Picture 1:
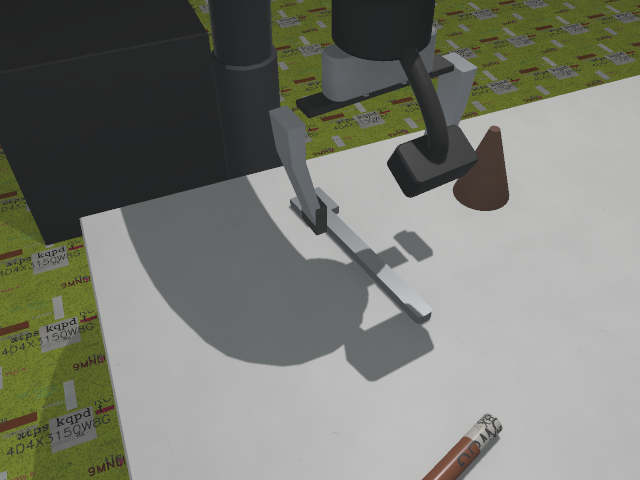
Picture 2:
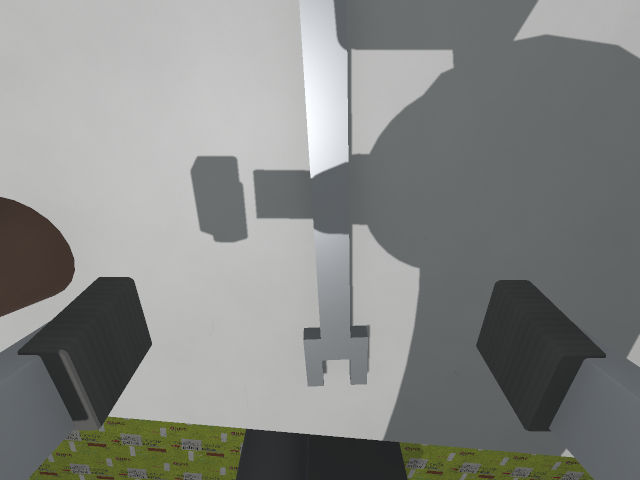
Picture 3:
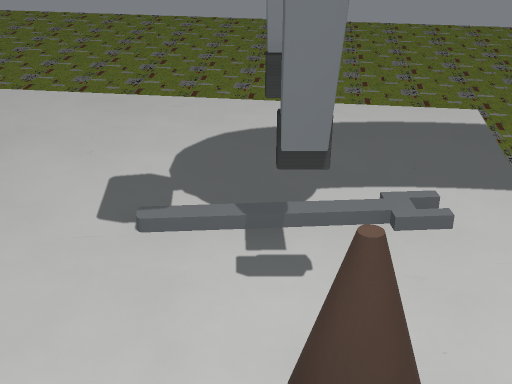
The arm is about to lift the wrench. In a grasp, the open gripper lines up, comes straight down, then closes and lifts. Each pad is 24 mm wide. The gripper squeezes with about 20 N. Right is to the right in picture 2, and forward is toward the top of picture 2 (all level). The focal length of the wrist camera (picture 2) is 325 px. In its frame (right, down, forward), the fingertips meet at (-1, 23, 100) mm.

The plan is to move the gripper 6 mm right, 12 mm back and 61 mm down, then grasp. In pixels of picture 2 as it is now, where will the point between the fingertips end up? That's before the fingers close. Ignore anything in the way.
(329, 252)

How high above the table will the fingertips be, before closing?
5 mm

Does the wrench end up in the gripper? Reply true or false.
true

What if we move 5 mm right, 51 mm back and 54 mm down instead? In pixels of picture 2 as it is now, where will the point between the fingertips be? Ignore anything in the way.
(327, 323)

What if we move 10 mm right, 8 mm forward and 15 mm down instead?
(345, 266)
